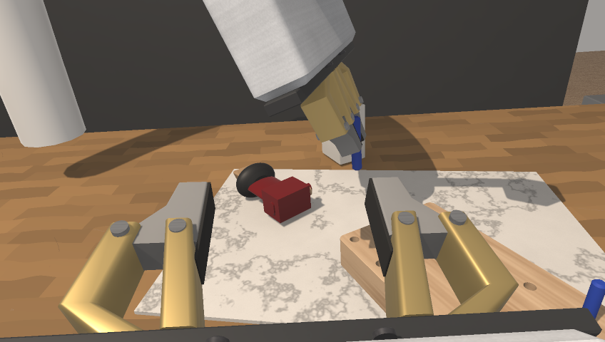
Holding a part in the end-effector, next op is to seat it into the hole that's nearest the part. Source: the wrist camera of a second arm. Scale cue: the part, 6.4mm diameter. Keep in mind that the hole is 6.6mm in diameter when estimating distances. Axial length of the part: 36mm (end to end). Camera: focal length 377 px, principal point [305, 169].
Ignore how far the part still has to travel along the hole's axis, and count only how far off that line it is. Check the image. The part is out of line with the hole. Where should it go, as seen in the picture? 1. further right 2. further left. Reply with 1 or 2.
2

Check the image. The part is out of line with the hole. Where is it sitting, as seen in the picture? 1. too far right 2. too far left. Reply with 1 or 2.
1

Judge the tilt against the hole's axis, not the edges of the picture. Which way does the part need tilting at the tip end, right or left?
Left

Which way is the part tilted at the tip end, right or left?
Right
